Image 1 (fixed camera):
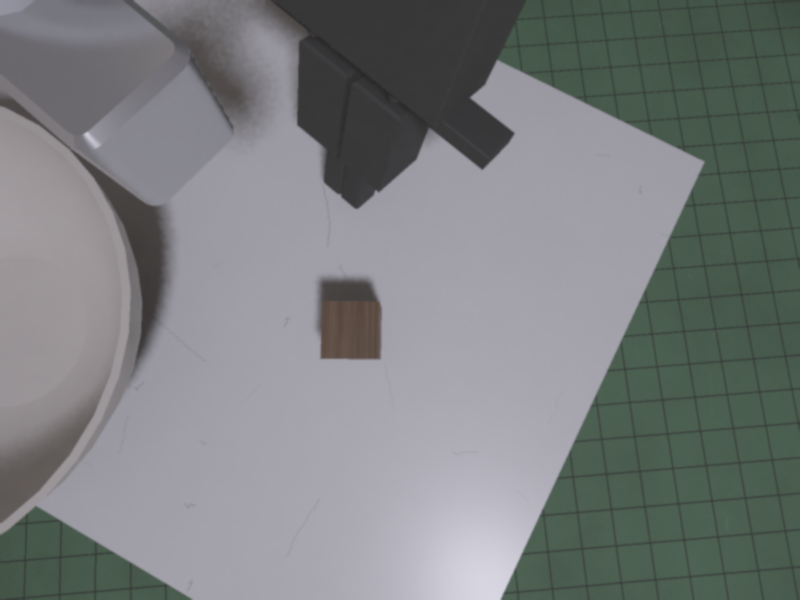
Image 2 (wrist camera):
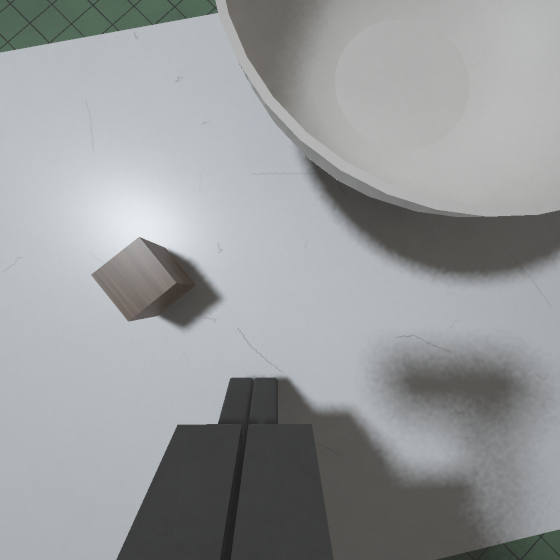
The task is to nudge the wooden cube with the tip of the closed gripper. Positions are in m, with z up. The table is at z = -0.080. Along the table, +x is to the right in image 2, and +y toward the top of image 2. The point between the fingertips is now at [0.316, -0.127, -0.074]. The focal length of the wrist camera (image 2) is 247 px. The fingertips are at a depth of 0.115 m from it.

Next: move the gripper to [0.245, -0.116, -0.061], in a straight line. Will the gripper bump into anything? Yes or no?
No

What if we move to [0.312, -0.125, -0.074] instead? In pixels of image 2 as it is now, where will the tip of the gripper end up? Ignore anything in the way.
[246, 383]
